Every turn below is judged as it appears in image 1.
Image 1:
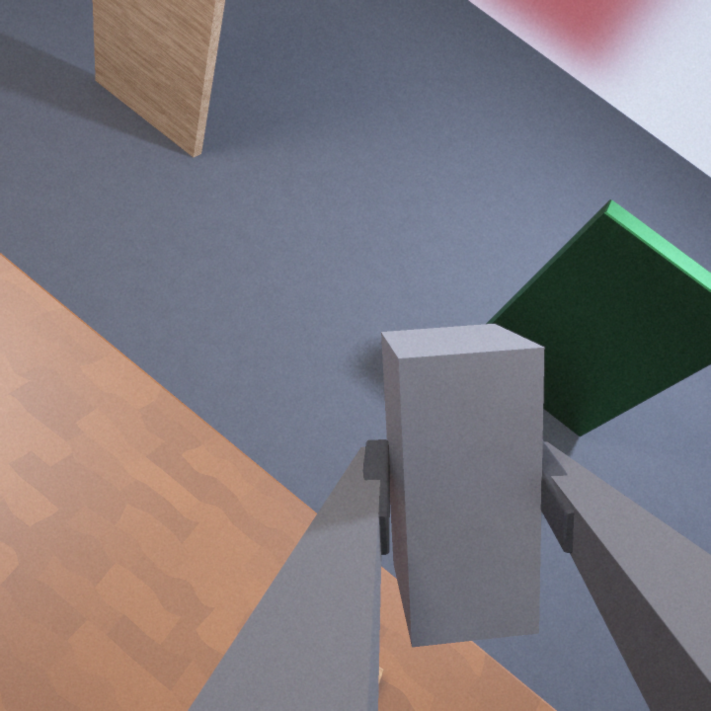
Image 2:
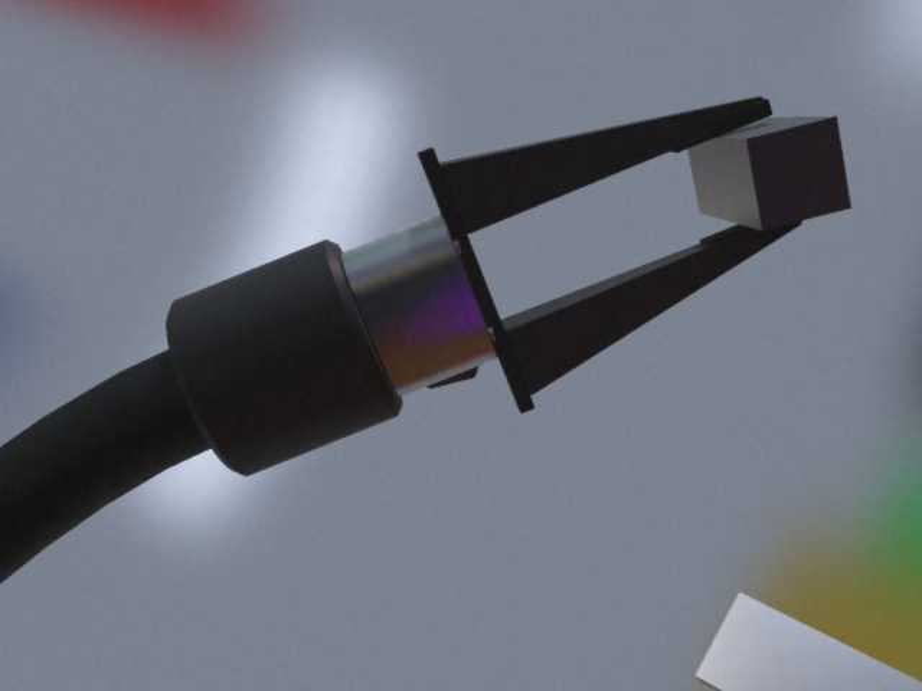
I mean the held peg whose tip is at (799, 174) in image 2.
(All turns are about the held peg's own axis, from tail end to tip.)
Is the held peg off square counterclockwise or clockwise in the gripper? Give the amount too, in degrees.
Counterclockwise, 7.8°
